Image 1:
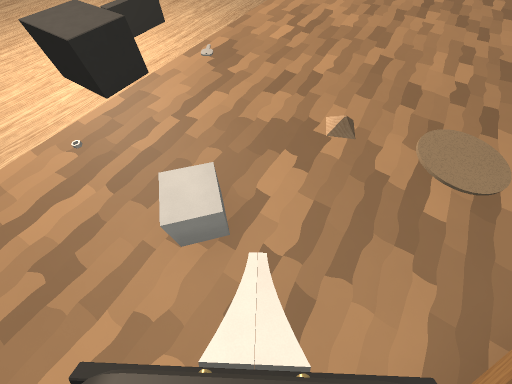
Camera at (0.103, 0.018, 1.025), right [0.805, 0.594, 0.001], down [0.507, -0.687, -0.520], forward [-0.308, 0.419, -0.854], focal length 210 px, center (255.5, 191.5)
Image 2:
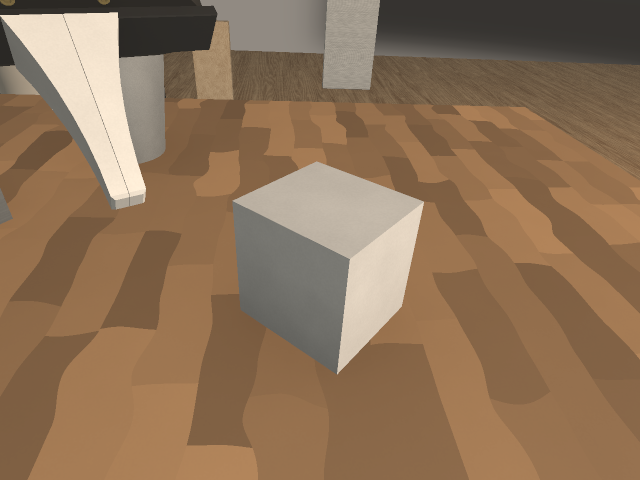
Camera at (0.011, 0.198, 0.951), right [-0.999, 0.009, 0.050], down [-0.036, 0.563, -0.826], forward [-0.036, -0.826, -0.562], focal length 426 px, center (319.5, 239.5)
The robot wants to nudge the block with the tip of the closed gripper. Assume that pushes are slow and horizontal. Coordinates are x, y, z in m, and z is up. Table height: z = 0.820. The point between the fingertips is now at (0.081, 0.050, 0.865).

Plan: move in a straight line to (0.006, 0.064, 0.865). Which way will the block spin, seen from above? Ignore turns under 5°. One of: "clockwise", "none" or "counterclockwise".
counterclockwise

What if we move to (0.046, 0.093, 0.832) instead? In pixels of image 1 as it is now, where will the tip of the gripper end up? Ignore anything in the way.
(254, 211)

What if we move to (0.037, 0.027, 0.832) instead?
(202, 259)

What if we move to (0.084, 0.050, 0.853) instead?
(260, 264)

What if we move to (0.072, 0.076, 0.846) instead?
(266, 233)
